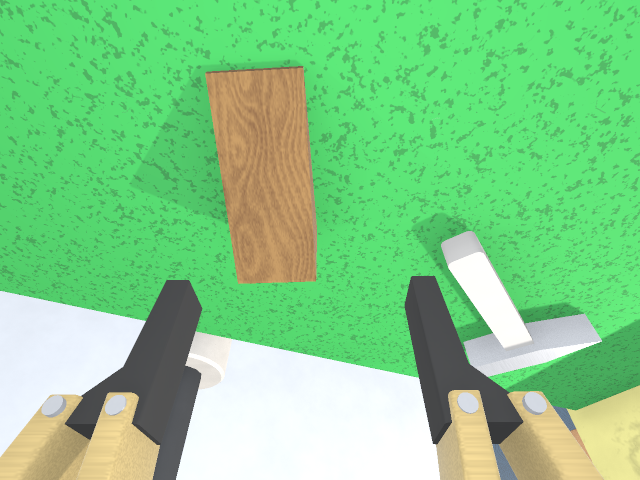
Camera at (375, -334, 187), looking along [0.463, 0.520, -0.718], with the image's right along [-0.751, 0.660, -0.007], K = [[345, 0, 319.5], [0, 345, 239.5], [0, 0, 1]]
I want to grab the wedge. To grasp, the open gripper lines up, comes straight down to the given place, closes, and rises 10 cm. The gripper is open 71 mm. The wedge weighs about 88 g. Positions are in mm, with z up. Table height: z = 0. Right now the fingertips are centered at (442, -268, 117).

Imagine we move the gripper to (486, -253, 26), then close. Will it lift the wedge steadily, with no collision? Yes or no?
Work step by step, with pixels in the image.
Open fingertips: (213, 212) and (330, 210)
Their height above the table: 26 mm
Way in: clear.
The fingers overlap it by 11 mm from their tips.
Width at the pads: 49 mm
Once gripped, the pads press on it head-on.
Weight: about 88 g
Center of mass: (272, 202), 1 mm horizontally from the middle of where it's gripped
The pads can hold that.
Answer: Yes
